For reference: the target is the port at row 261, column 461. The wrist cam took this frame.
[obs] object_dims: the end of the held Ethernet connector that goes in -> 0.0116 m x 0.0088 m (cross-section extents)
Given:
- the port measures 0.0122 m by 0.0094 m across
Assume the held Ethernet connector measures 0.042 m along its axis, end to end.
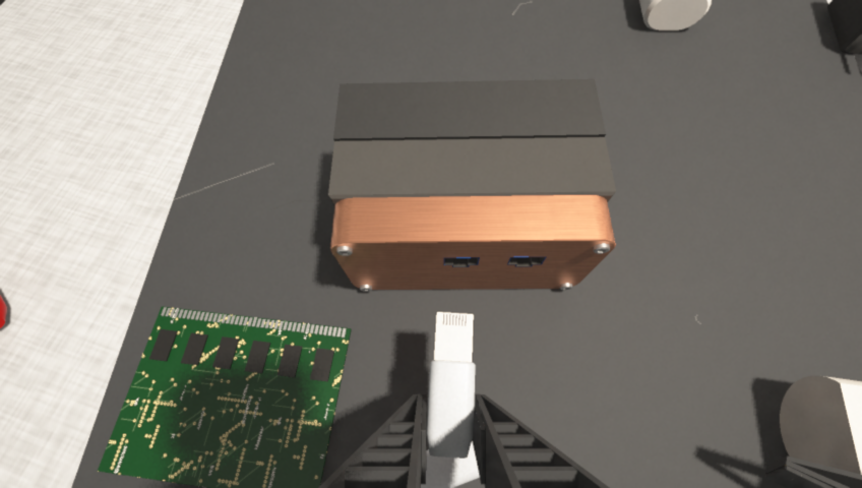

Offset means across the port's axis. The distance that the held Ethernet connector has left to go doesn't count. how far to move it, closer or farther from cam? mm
farther, 9.2 mm
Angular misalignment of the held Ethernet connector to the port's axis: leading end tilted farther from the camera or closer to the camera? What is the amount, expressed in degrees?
closer, 6 degrees
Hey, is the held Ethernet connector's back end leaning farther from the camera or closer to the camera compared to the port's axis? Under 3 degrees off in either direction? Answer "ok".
farther
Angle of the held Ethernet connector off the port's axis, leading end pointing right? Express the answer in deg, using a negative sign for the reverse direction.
+4
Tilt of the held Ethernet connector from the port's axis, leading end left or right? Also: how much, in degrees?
right, 4 degrees
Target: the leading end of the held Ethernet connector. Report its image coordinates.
(454, 314)
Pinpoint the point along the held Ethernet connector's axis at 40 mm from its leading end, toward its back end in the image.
(448, 448)
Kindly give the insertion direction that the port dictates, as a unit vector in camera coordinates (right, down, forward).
[0.00, -0.92, 0.40]
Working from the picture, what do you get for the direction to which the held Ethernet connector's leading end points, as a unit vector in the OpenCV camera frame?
[0.06, -0.95, 0.30]
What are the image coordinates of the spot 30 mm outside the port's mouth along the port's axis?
(463, 343)
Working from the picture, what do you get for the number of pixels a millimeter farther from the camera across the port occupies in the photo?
1.0
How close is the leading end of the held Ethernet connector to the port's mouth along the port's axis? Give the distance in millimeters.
22.1 mm
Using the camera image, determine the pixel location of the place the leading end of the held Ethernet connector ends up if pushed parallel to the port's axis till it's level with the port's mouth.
(453, 252)
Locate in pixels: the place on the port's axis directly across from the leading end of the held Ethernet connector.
(463, 320)
